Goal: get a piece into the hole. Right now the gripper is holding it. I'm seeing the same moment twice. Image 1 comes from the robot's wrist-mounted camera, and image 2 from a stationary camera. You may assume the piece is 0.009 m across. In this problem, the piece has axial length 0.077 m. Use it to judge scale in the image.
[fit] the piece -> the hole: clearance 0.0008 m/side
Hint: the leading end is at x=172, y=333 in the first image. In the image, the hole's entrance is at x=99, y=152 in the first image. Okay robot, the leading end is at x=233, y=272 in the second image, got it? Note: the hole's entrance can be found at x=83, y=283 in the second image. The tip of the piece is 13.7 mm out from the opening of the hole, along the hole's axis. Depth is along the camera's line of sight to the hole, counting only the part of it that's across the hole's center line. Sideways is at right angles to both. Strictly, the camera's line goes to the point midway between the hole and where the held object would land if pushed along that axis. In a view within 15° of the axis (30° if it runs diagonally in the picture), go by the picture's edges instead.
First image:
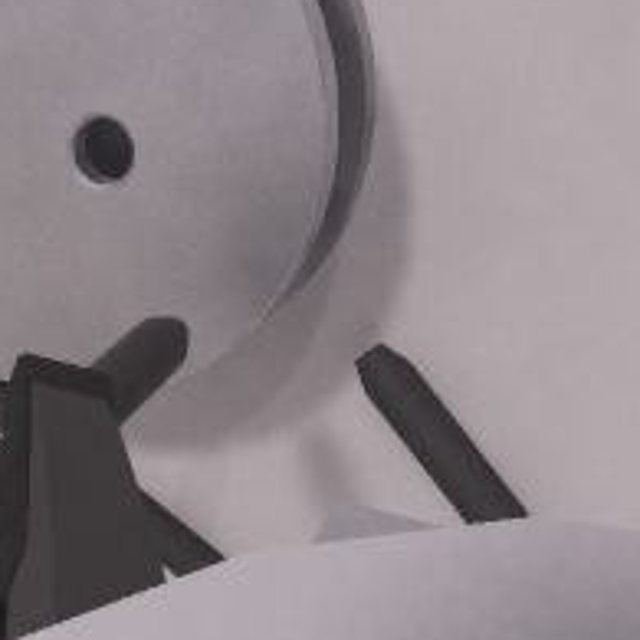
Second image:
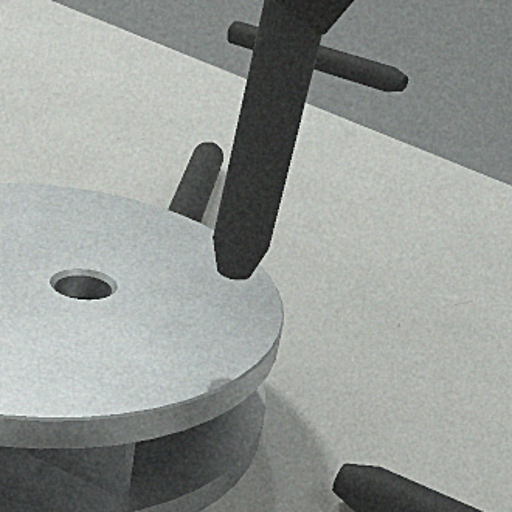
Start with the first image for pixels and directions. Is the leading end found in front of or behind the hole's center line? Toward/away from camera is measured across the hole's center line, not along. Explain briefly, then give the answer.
The first image: leading end at x=172, y=333, hole at x=99, y=152
The second image: leading end at x=233, y=272, hole at x=83, y=283
Let g be the gap along the axis, d the offset away from the first image's camera, and s the offset downward in the first image
s ≈ 29.8 mm
In the first image it looks 0.0 mm out along the axis: 0.48 g + 0.87 d - 0.13 s = 0.0
In the second image it looks 4.1 mm out along the axis: 0.89 g - 0.33 d - 0.31 s = 4.1
Solving: g = 13.8 mm, d = -3.2 mm
Answer: in front
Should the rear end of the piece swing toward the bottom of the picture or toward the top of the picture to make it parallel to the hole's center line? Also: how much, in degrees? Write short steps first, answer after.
Leading end at x=172, y=333
10 mm back along its center line: x=147, y=356
If it were straight, that would be at x=144, y=354
The difference has a component of 3.1 px toward the bottom of the picture
At about 6.83 px/mm, that's 3.1 / 6.83 = 0.5 mm
Its rear end leans asin(0.5 / 10) = 3° that way, so its leading end points toward the top of the picture
Answer: 3° up
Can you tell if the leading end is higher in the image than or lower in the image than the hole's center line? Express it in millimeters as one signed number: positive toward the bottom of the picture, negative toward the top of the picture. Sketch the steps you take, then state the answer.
Leading end at x=172, y=333, hole at x=99, y=152
Gap along the axis ≈ 13.7 mm
Pushed straight in, it lands at x=206, y=307
Its miss has a component of 188.1 px toward the bottom of the picture
Scale that way ≈ 6.31 px/mm
Offset = 188.1 / 6.31 = 29.8 mm
Answer: +29.8
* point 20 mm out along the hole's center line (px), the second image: x=93, y=181
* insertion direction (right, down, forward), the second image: [-0.05, 0.85, 0.52]
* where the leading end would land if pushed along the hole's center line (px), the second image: x=221, y=345
